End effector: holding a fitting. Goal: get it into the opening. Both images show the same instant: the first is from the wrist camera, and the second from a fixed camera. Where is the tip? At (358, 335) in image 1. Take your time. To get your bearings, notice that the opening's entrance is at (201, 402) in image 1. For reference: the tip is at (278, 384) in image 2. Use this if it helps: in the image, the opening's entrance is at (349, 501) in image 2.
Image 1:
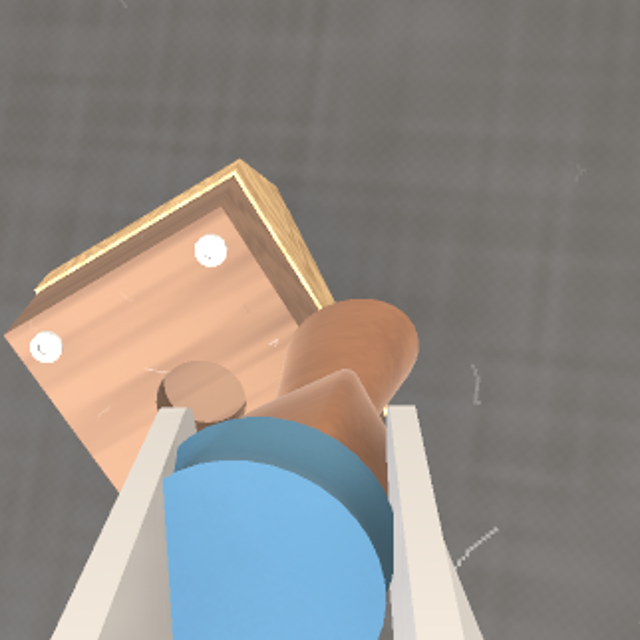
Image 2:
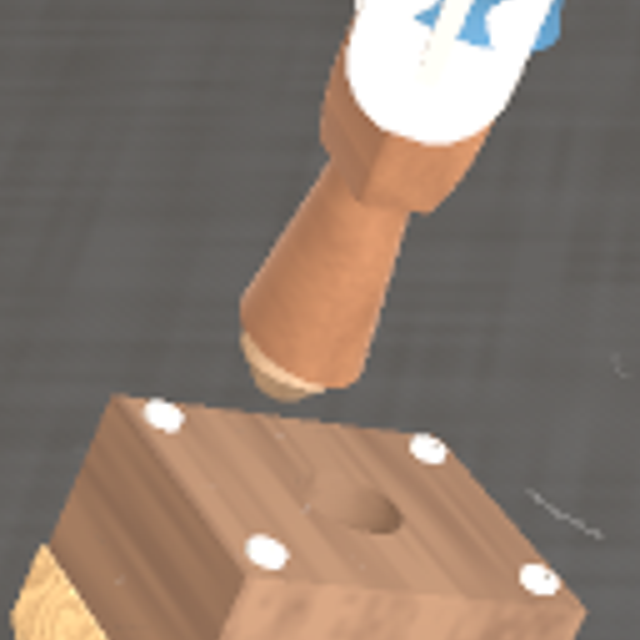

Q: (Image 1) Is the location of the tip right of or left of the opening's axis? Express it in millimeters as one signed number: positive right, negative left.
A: 26.0

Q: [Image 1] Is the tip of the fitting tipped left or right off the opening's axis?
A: right

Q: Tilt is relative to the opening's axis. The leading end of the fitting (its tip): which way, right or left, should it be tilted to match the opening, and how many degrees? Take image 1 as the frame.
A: Left, 9.5°

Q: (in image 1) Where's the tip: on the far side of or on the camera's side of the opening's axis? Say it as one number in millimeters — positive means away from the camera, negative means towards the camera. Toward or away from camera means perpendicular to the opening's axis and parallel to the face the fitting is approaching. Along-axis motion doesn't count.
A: -16.7
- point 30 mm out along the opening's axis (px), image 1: (178, 480)
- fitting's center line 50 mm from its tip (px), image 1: (302, 462)
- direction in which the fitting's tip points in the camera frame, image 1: [0.15, -0.31, 0.94]
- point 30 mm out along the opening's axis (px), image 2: (433, 313)
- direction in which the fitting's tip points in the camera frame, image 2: [-0.40, 0.83, 0.38]
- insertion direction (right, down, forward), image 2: [-0.40, 0.89, 0.22]
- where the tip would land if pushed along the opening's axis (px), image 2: (276, 389)
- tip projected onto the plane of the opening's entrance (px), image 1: (358, 334)
